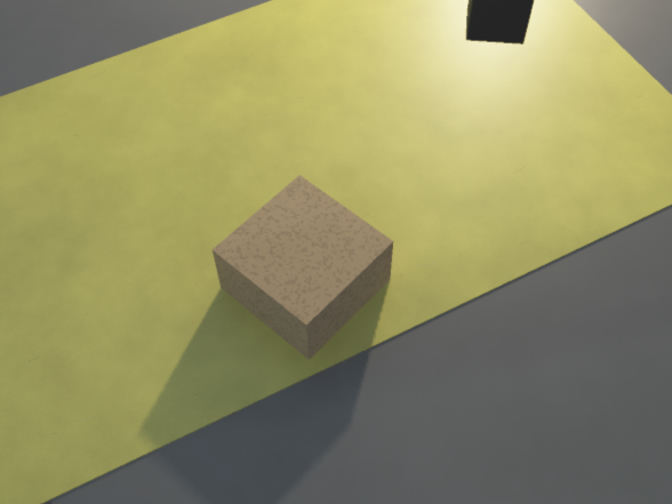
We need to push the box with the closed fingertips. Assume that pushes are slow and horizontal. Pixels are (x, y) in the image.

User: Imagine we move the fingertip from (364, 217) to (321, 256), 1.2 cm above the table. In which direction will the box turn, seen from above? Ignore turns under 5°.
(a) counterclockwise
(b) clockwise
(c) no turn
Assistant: c
